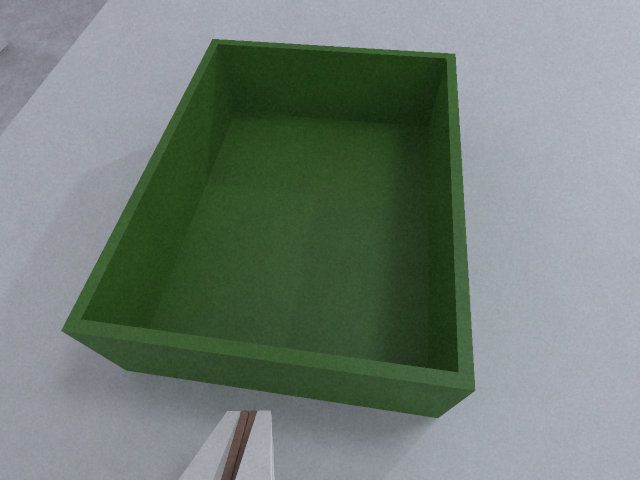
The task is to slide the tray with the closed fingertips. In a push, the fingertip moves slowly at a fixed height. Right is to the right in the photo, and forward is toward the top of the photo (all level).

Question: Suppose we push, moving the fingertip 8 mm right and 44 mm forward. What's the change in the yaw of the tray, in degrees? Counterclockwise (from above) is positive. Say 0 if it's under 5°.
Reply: 0
